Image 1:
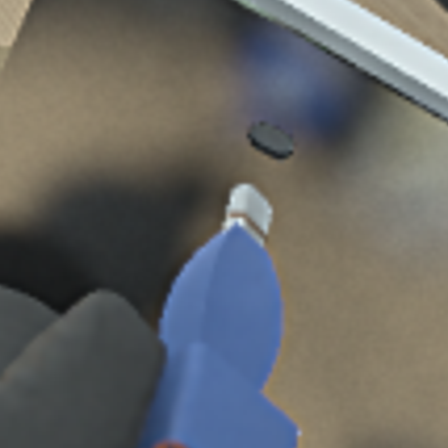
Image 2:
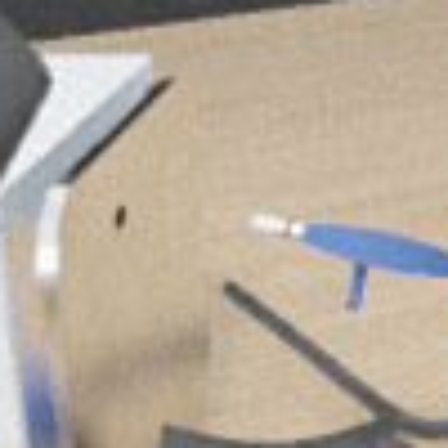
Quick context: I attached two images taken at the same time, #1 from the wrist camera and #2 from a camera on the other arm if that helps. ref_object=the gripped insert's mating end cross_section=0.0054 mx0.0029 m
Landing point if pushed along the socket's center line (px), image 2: (119, 217)
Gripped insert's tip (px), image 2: (253, 221)
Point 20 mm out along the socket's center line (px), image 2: (230, 220)
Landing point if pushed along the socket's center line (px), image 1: (269, 139)
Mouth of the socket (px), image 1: (271, 141)

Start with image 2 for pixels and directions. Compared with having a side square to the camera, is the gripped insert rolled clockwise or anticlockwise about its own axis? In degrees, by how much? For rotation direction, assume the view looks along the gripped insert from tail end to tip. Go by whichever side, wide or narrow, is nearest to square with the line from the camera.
Can't tell exactly from this view: probably between 26° clockwise and 41° anticlockwise. I'd look again from closer, or from another side.
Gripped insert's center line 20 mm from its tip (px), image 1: (227, 306)
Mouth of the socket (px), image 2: (120, 217)
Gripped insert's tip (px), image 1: (252, 201)
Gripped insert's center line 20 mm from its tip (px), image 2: (364, 246)
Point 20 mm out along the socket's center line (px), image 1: (257, 191)

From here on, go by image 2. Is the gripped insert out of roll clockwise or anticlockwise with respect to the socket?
Clockwise

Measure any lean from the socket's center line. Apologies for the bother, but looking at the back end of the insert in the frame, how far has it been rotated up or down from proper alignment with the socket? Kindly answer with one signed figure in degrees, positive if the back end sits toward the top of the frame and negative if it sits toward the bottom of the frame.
-11°

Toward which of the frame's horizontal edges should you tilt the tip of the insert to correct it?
Toward the bottom edge

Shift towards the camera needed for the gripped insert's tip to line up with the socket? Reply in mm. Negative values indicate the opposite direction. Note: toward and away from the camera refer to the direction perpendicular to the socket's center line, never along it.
-0.3
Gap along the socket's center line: 24.1 mm

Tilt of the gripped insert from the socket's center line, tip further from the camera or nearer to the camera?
Nearer

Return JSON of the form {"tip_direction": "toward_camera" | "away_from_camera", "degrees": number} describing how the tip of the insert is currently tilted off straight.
{"tip_direction": "toward_camera", "degrees": 9}

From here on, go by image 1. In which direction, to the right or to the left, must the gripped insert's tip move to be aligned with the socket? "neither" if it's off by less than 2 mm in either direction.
neither
